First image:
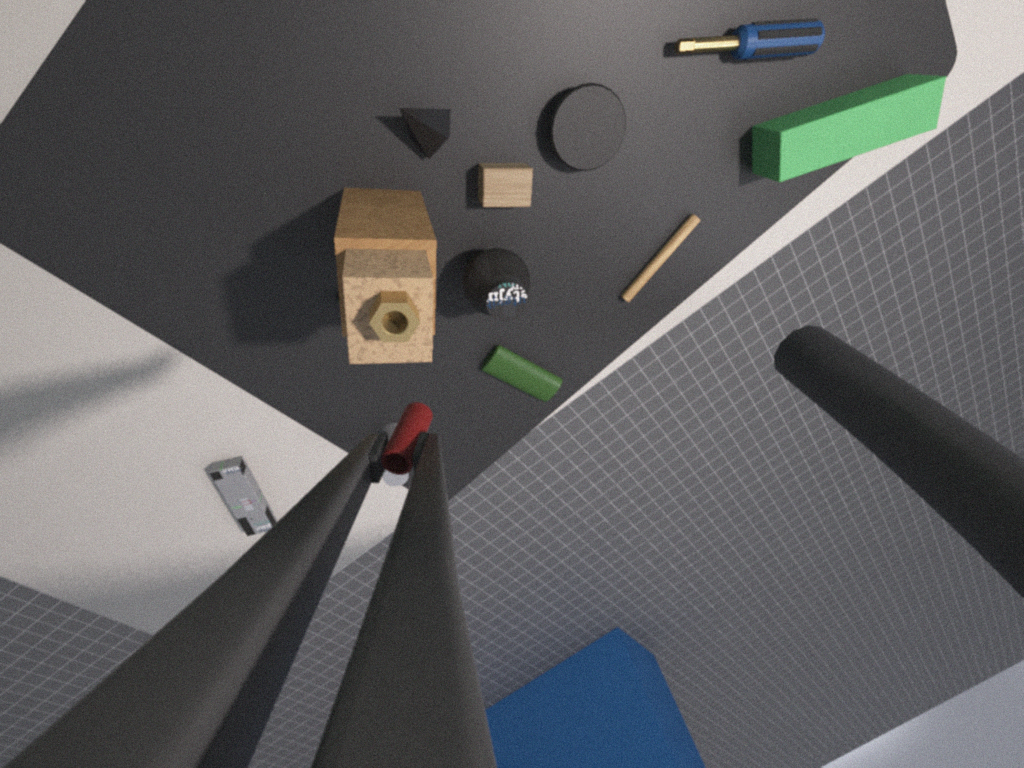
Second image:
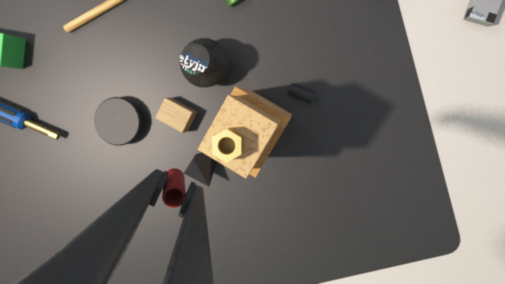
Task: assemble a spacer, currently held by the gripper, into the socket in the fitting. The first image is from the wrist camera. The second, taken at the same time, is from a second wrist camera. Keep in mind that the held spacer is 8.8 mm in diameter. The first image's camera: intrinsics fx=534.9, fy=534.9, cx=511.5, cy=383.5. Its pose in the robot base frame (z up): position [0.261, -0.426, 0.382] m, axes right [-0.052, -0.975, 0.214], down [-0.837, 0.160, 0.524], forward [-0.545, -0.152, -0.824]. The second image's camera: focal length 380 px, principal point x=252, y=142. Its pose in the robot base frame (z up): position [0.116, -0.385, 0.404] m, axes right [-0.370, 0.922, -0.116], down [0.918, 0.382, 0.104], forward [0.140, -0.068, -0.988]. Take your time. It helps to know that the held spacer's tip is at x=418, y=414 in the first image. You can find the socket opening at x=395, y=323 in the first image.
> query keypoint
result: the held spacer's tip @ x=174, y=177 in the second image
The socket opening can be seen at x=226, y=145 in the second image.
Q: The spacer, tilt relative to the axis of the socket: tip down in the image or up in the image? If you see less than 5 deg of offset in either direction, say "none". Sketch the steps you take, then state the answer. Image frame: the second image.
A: Tip at x=174, y=177
20 mm back along its center line: x=174, y=194
If it were straight, that would be at x=157, y=188
The difference has a component of 6.6 px down in the image
At about 2.55 px/mm, that's 6.6 / 2.55 = 2.6 mm
Its tail end leans asin(2.6 / 20) = 7° that way, so its tip points up in the image
=> Up

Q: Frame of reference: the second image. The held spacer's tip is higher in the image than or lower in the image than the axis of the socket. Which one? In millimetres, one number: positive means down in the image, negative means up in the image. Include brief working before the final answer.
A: Tip at x=174, y=177, socket at x=226, y=145
Gap along the axis ≈ 81.6 mm
Pushed straight in, it lands at x=214, y=153
Its miss has a component of 7.4 px down in the image
Scale that way ≈ 1.54 px/mm
Offset = 7.4 / 1.54 = 4.8 mm
=> 4.8

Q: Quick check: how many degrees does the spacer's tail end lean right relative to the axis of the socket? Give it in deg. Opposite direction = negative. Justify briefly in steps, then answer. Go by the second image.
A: Tip at x=174, y=177
20 mm back along its center line: x=174, y=194
If it were straight, that would be at x=157, y=188
The difference has a component of 15.2 px right
At about 2.52 px/mm, that's 15.2 / 2.52 = 6.0 mm
Its tail end leans asin(6.0 / 20) = 17° that way, so its tip points left
=> 17
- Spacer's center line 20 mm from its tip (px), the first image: x=399, y=457
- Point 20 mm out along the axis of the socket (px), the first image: x=396, y=344
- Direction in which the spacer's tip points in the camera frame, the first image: [0.12, -0.54, 0.83]
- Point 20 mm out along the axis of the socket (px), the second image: x=220, y=149
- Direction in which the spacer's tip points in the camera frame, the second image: [-0.19, -0.23, 0.95]
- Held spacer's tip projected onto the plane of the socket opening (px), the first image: x=405, y=305

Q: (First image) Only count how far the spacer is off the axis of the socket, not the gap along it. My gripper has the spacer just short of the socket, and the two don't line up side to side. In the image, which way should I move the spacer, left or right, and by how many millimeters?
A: Left, 5.0 mm

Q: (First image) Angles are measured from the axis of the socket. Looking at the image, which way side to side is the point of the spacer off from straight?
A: Right

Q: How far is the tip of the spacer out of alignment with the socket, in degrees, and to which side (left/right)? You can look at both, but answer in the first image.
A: 19 degrees, right
